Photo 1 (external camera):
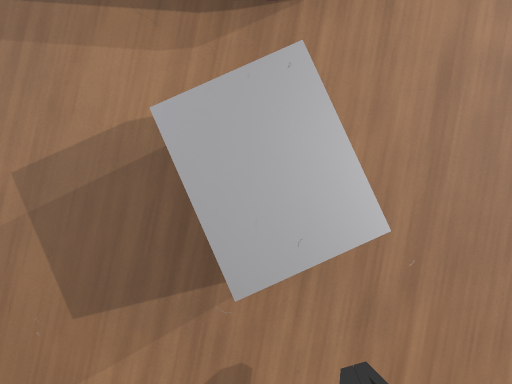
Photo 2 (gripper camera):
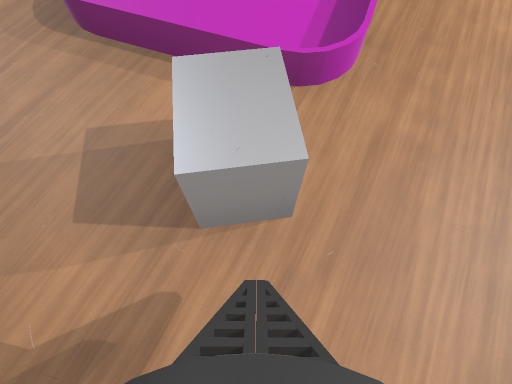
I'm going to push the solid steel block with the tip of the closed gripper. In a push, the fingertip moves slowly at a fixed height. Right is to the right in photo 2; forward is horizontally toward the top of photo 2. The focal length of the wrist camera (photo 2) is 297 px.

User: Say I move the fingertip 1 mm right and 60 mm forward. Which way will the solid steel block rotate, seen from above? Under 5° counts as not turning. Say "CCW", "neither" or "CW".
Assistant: CCW

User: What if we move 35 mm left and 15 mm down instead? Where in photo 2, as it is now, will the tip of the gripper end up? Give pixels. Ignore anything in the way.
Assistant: (178, 290)

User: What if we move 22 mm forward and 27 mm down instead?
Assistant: (256, 250)

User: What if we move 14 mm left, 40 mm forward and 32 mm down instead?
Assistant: (231, 220)
